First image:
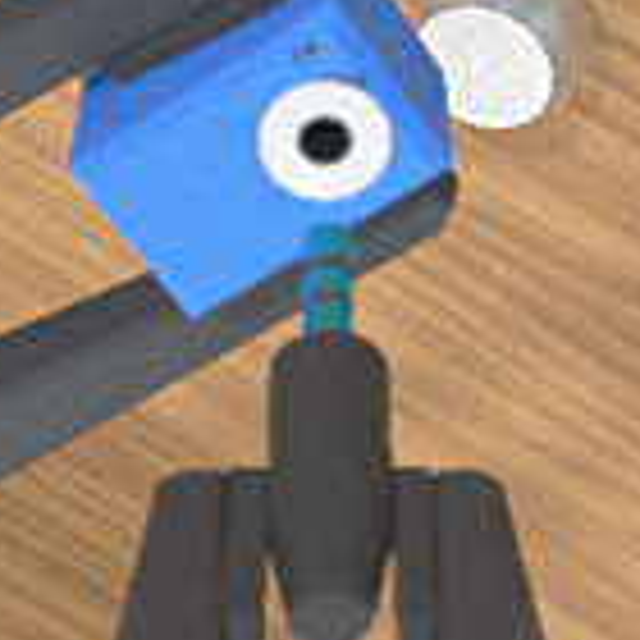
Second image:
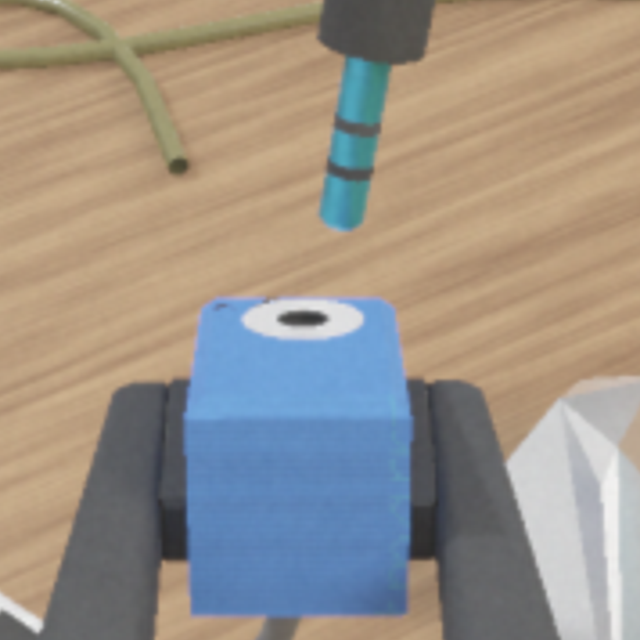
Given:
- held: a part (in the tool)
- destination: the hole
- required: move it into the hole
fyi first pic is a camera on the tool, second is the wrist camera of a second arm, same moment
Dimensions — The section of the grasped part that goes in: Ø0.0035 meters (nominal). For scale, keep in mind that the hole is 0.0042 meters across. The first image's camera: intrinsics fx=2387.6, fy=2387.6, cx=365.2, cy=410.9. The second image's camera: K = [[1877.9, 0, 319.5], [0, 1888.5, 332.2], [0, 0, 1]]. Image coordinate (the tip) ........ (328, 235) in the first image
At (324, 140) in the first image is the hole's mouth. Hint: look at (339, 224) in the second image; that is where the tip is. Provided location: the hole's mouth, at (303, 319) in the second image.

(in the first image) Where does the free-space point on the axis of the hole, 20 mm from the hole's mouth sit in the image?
(324, 283)
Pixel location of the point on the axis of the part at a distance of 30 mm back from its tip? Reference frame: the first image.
(330, 554)
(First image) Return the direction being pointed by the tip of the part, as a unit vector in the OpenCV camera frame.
[-0.01, -0.70, 0.71]
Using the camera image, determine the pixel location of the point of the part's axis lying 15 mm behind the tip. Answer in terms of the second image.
(373, 32)
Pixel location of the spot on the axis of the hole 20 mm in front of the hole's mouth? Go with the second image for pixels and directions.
(302, 62)
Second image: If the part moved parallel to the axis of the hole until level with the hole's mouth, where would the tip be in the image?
(339, 325)
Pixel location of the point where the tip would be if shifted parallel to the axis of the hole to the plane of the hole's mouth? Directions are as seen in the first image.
(328, 180)
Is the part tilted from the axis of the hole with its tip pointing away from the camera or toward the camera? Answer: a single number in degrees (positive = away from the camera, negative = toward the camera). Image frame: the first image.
-10.8
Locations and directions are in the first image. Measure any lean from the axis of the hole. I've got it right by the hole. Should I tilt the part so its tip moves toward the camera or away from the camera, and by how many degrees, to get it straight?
Tip away from the camera, 10.8°
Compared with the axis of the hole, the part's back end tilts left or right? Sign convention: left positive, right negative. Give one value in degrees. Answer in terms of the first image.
-0.2
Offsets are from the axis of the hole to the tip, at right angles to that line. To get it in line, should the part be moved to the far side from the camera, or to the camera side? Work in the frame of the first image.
To the camera side, 3.2 mm.
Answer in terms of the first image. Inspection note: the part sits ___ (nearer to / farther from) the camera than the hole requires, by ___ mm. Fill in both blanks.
Farther from, 3.2 mm
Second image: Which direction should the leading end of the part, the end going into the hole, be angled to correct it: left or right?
right
